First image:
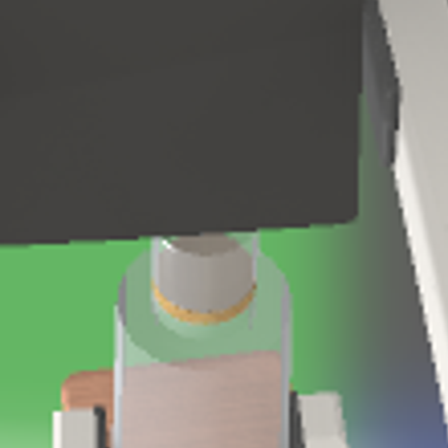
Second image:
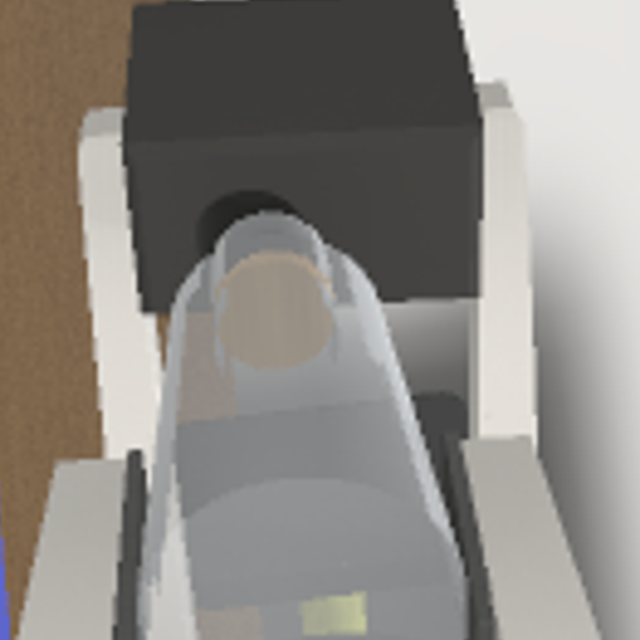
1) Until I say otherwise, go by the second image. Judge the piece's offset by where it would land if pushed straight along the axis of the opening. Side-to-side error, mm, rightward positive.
2.0 mm

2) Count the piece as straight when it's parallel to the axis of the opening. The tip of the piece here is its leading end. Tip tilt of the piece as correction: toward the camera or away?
As correction, the tip should be tilted 10.5° toward the camera.
